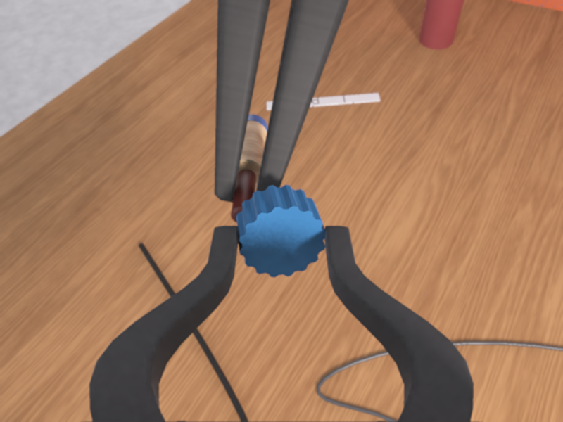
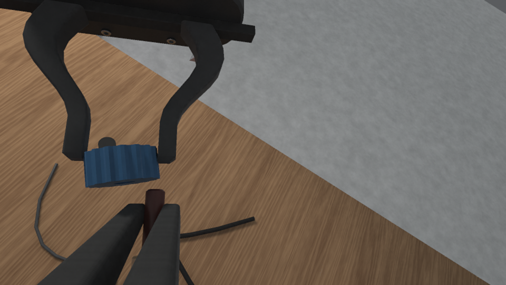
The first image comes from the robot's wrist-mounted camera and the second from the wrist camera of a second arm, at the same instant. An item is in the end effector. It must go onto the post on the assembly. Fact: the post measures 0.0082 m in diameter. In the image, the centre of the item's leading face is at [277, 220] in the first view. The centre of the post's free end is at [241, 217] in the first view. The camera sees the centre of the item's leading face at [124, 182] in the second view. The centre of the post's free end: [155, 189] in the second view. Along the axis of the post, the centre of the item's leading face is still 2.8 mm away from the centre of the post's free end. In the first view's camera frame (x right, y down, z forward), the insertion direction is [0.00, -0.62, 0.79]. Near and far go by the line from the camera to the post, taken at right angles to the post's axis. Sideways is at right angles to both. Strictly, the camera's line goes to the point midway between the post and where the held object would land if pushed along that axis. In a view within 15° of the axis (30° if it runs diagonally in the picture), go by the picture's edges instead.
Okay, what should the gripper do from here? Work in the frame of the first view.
Swing the item's back end 9° left and 6° to the far side, pivoting on its leading end. Move the item 13 mm left and 2 mm to the far side. Then push it straight on.
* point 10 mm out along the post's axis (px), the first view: [239, 235]
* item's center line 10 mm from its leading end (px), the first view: [281, 237]
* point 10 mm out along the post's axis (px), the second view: [157, 167]
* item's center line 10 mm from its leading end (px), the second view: [122, 159]
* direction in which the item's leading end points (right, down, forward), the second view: [0.15, 0.98, -0.15]
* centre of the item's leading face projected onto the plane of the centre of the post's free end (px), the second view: [123, 189]
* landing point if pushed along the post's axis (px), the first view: [277, 215]
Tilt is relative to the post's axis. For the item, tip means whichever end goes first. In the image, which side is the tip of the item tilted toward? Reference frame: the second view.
Right
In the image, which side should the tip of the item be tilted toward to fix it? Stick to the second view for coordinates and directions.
Left
